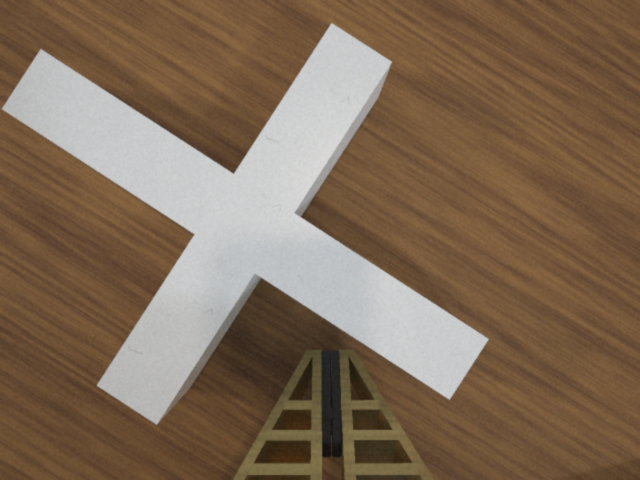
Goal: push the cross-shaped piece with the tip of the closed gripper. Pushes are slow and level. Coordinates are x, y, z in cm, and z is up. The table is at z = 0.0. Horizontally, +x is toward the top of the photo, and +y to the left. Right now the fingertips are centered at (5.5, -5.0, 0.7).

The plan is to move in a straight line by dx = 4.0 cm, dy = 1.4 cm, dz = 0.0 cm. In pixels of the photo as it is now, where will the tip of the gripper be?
(282, 221)

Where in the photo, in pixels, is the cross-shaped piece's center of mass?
(252, 225)

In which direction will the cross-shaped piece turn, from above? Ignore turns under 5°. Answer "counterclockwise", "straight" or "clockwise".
counterclockwise
